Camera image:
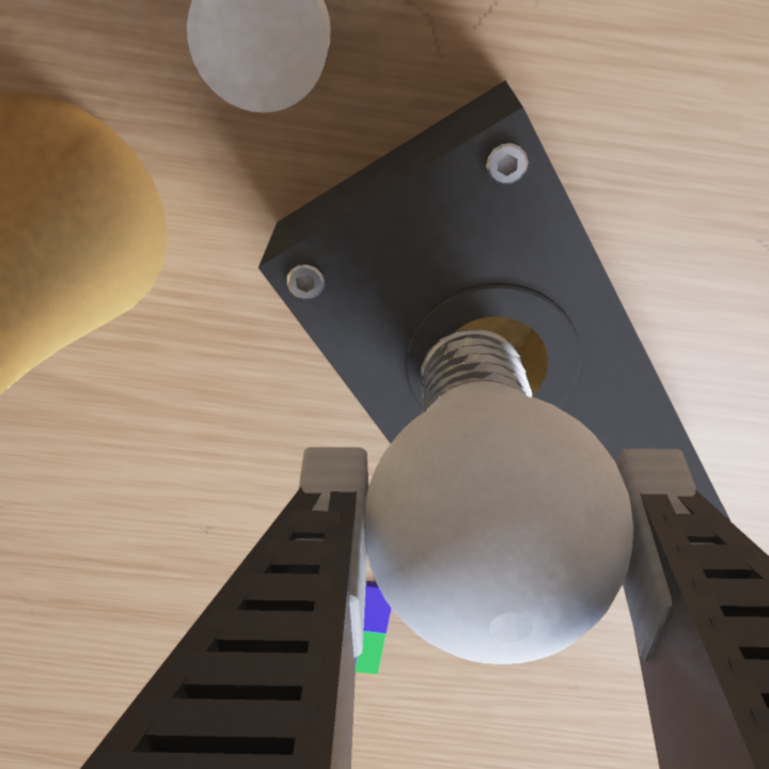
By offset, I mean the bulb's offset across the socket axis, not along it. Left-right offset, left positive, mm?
3.6 mm
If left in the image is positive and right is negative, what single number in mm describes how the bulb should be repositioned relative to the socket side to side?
-3.6 mm
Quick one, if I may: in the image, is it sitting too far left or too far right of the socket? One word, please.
left
